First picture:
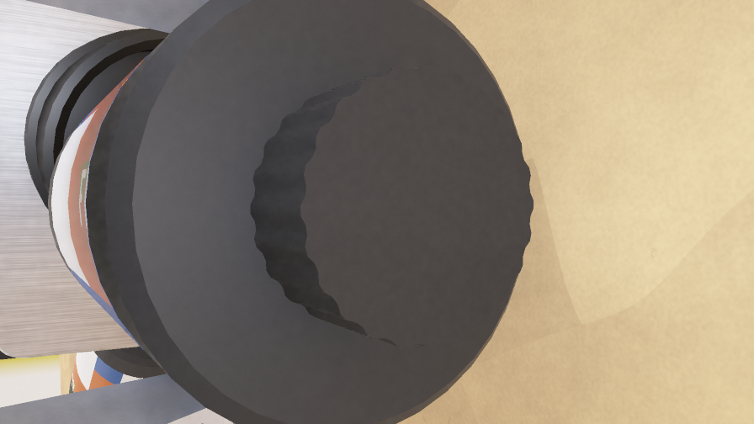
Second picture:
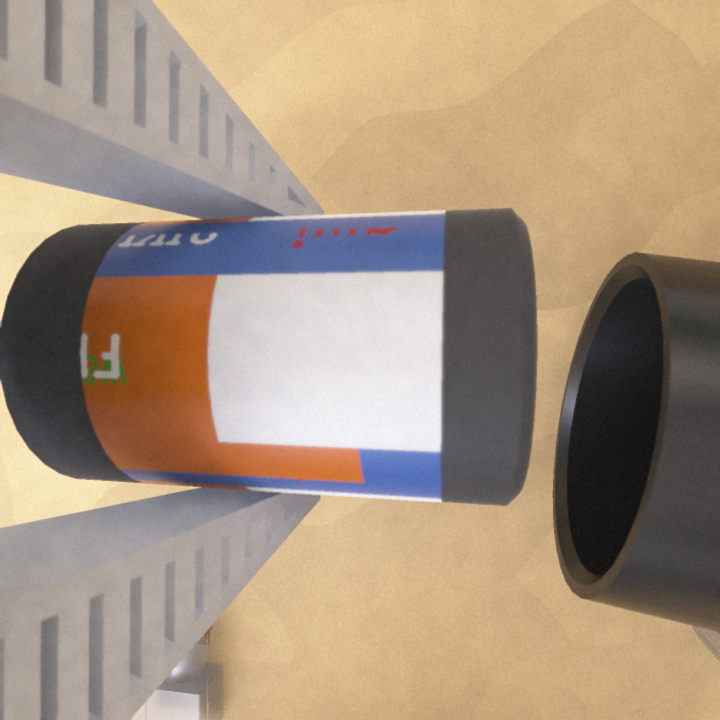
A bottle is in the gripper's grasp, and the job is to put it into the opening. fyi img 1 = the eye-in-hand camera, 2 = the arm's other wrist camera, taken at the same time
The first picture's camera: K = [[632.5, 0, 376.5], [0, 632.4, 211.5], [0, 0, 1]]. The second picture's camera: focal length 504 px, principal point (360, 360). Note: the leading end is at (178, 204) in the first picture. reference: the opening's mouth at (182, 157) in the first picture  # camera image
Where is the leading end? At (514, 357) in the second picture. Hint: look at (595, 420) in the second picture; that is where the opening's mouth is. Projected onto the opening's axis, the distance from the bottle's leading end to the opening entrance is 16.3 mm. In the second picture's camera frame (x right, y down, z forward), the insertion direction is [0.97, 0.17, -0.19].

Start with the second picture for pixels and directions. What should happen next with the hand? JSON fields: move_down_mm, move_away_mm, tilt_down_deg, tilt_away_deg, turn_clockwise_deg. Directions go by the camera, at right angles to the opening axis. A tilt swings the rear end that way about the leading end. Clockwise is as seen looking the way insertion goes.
{"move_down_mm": 8.7, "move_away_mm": 4.9, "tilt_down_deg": -9, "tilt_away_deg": 1, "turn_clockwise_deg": 0}
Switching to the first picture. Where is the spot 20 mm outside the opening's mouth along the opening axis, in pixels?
(206, 166)
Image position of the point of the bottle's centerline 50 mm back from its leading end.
(257, 205)
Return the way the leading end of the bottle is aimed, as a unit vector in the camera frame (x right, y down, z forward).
[-0.51, -0.01, 0.86]
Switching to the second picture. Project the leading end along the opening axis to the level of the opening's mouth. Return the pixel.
(611, 373)
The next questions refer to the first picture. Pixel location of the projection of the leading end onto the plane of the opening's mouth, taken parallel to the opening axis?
(161, 193)
